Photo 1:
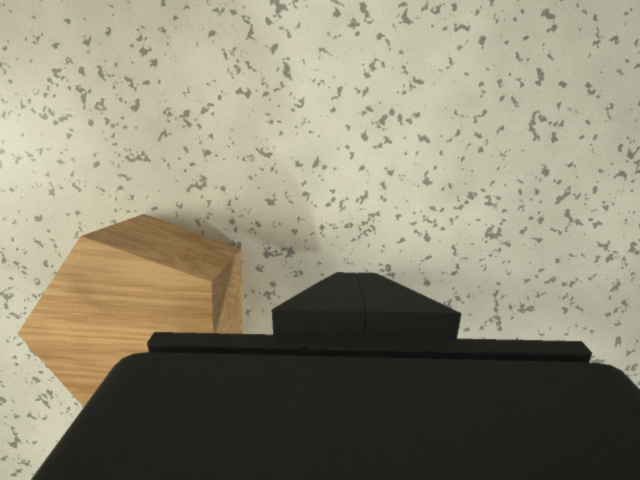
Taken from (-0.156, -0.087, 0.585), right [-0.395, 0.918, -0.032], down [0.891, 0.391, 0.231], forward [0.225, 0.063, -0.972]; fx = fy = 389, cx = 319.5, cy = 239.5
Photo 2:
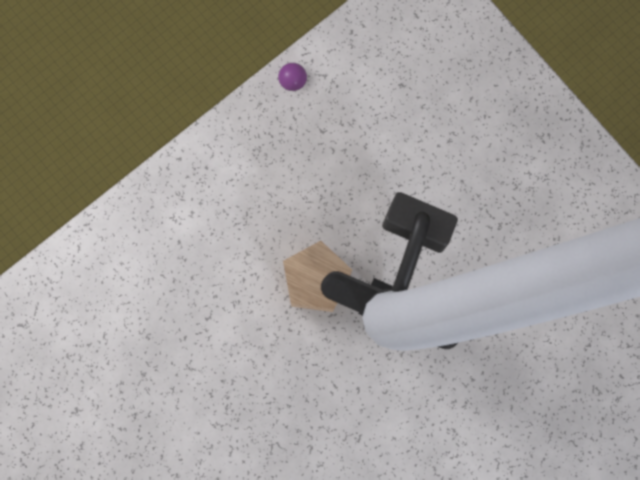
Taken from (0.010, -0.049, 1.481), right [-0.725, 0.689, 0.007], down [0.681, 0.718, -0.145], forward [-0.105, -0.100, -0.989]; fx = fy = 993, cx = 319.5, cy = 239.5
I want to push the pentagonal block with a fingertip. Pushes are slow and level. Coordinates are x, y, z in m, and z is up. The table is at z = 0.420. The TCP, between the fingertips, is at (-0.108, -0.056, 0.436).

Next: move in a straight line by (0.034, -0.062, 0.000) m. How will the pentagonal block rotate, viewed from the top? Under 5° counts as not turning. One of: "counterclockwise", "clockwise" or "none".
none
